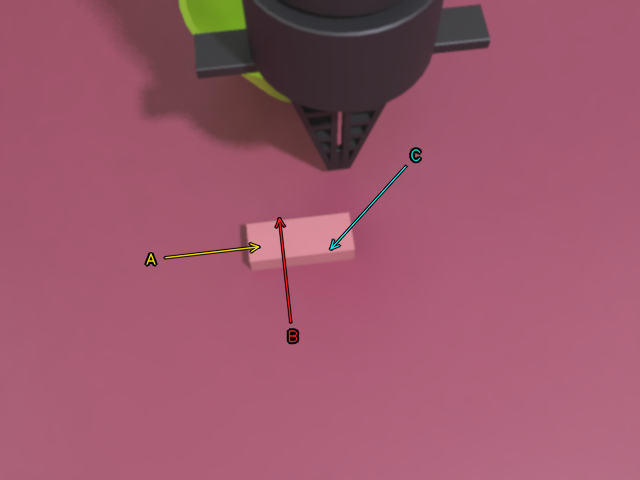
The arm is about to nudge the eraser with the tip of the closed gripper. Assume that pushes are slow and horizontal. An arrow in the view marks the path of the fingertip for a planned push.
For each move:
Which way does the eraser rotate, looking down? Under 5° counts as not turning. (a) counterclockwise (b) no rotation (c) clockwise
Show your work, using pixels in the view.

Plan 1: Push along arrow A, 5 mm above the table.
Center of mass: (300, 241)
Path: (165, 257) to (258, 246)
The line of the push goes through the center of mass.
That leaves almost no lever to turn it.
Answer: b
